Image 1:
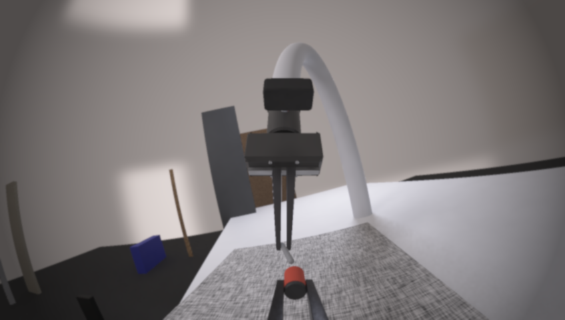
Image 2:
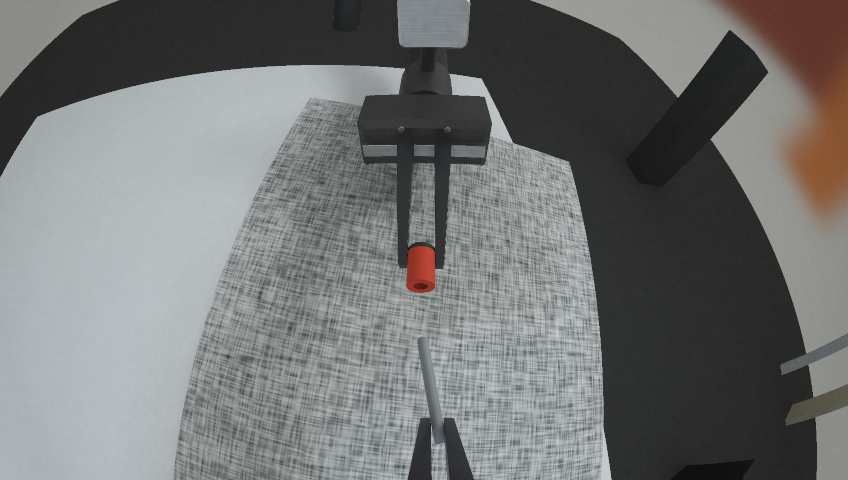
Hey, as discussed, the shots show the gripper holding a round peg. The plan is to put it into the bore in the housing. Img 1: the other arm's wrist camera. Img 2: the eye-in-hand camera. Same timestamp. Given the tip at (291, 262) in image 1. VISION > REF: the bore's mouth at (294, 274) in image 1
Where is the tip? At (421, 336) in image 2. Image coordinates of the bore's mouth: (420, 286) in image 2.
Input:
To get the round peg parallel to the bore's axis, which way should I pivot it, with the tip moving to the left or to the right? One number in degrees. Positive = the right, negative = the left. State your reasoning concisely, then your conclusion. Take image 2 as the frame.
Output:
Tip at (421, 336)
50 mm back along its center line: (439, 433)
If it were straight, that would be at (419, 435)
The difference has a component of 19.5 px to the right
At about 2.14 px/mm, that's 19.5 / 2.14 = 9.1 mm
Its tail end leans asin(9.1 / 50) = 10° that way, so its tip points to the left
So: +10

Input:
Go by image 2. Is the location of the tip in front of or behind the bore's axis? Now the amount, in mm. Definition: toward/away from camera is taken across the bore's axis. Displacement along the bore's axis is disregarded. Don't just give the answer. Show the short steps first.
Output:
Image 2: tip at (421, 336), bore at (420, 286)
Image 1: tip at (291, 262), bore at (294, 274)
Let g be the gap along the axis, d the offset away from image 2's camera, and s the offset to the right in image 2
s ≈ 1.2 mm
In image 2 it looks 25.7 mm out along the axis: 0.89 g + 0.46 d = 25.7
In image 1 it looks 11.3 mm out along the axis: 0.53 g - 0.85 d + 0.04 s = 11.3
Solving: g = 27.0 mm, d = 3.6 mm
So: behind, 3.6 mm

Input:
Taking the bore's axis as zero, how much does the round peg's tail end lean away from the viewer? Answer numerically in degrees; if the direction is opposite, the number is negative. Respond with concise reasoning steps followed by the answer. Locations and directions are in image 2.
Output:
If it were straight, the round peg would be seen about 72° from end-on
It's seen about 78° from end-on
Its tail end leans 78 - 72 = 6° away from the viewer, so its tip points toward the viewer
So: +6
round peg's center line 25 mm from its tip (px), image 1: (286, 253)
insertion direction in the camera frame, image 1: [-0.02, 0.01, -1.00]
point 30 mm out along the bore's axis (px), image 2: (419, 339)
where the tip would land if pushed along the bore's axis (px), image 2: (422, 289)
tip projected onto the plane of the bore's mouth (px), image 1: (292, 278)

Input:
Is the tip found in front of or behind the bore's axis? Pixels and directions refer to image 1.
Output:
behind
